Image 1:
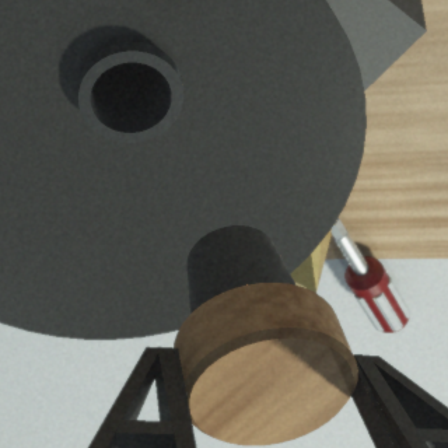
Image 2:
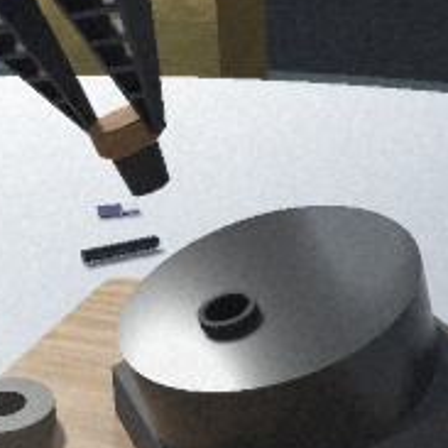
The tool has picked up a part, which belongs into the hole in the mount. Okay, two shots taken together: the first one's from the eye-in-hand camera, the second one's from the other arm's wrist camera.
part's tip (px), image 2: [150, 185]
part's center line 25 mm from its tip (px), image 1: [265, 376]
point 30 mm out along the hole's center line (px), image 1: [138, 177]
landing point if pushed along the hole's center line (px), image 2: [196, 303]
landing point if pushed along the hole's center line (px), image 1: [195, 100]

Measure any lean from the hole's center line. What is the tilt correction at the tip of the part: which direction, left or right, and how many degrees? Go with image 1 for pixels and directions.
Right, 3°

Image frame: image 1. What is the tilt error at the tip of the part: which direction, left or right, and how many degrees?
Left, 3°
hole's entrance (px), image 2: [226, 307]
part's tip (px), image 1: [231, 260]
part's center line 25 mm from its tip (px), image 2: [123, 125]

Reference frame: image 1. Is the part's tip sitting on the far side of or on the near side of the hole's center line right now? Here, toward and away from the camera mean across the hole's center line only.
far side

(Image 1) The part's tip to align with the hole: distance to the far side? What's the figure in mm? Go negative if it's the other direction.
-3.3
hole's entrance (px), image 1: [131, 98]
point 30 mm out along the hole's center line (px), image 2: [202, 241]

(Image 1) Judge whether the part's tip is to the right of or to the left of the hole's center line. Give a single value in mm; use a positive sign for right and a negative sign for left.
14.3

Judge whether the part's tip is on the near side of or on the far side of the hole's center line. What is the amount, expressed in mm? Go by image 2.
far side, 10.4 mm
